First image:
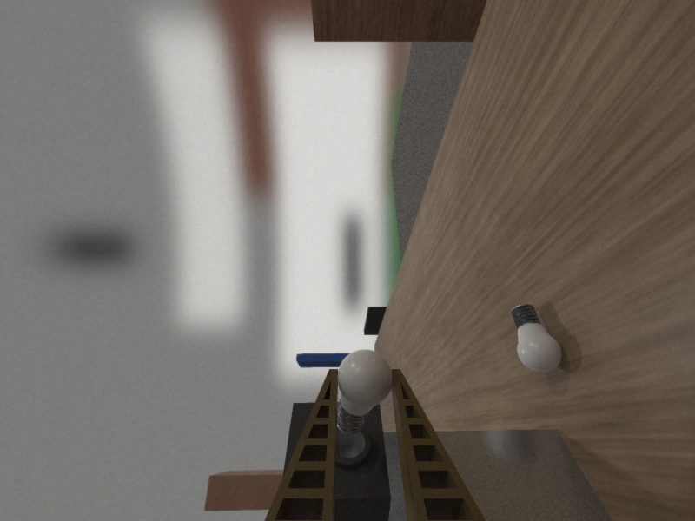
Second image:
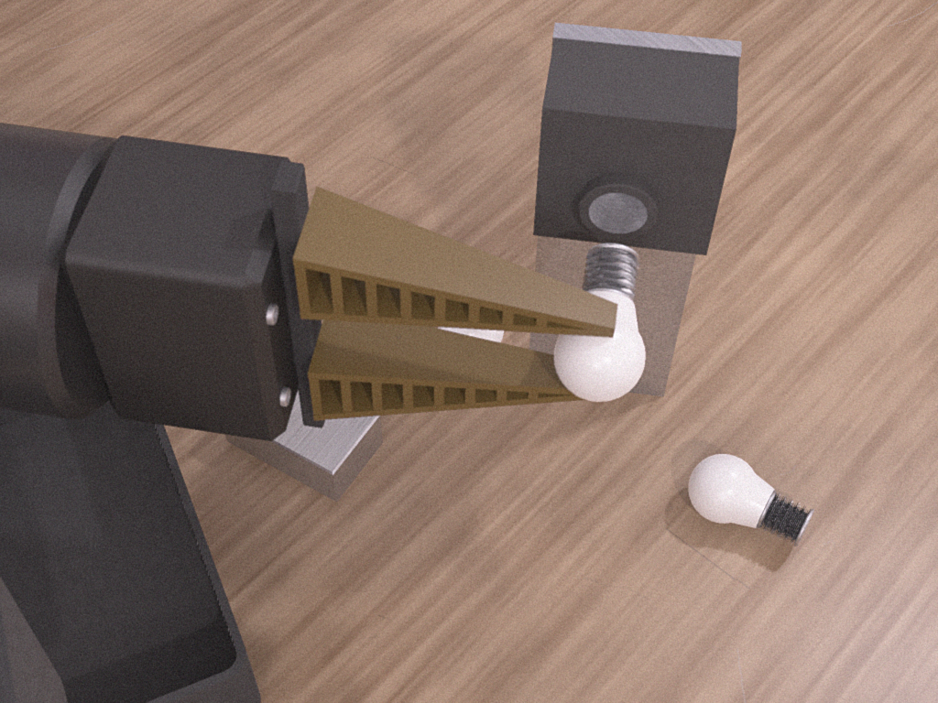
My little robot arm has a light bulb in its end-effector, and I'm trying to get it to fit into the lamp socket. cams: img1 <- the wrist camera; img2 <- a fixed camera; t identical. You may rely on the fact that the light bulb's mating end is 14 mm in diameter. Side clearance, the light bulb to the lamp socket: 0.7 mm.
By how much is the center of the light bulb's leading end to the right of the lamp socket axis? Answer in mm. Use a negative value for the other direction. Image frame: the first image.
-0.1

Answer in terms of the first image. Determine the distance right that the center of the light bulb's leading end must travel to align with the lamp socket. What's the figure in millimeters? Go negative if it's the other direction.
0.1

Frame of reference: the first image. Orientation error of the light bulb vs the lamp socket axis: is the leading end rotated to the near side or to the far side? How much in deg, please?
far side, 1 deg

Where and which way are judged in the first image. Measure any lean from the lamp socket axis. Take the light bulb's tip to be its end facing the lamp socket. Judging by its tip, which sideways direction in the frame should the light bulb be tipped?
Right

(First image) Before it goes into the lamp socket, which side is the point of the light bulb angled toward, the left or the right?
It's angled toward the left.
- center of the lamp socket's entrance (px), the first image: (348, 441)
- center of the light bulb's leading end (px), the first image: (348, 421)
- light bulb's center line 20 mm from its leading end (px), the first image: (359, 391)
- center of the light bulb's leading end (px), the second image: (613, 255)
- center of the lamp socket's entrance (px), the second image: (617, 213)
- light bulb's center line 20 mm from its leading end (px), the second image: (603, 325)
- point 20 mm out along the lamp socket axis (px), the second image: (611, 270)
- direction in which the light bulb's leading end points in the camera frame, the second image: [0.17, -0.90, 0.39]
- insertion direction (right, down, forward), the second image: [0.15, -0.79, 0.59]
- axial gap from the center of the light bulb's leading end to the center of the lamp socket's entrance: 14.9 mm
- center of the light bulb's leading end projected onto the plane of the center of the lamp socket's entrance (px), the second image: (618, 213)
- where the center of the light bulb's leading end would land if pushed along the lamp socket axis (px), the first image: (348, 441)
